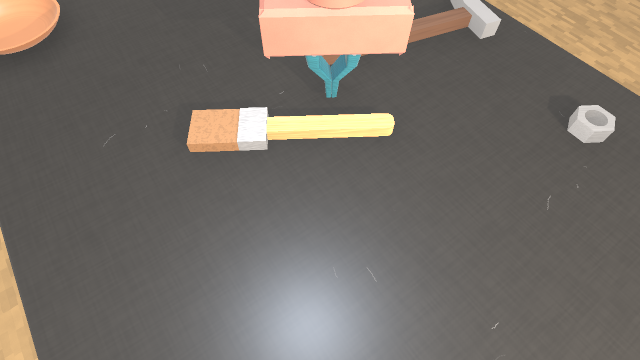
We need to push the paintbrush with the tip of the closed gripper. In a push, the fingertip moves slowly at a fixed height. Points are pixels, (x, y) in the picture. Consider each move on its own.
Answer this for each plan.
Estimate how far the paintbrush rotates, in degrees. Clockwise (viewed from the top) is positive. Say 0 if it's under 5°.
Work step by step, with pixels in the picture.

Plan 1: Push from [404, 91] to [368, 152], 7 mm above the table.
Center of mass: [274, 128]
Looking along the push, its line passes 90 mm left of the center of mass.
Pushing on the left turns it clockwise.
Answer: 23

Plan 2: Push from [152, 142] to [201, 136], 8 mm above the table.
Center of mass: [274, 128]
Looking along the push, its line passes 2 mm right of the center of mass.
That leaves almost no lever to turn it.
Answer: 0

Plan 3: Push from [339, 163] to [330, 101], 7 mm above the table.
Center of mass: [274, 128]
Looking along the push, its line passes 57 mm right of the center of mass.
Pushing on the right turns it counterclockwise.
Answer: -28

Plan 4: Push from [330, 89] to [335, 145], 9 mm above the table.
Center of mass: [274, 128]
Looking along the push, its line passes 56 mm left of the center of mass.
Pushing on the left turns it clockwise.
Answer: 25

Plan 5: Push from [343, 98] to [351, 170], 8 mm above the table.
Center of mass: [274, 128]
Looking along the push, its line passes 68 mm left of the center of mass.
Pushing on the left turns it clockwise.
Answer: 35
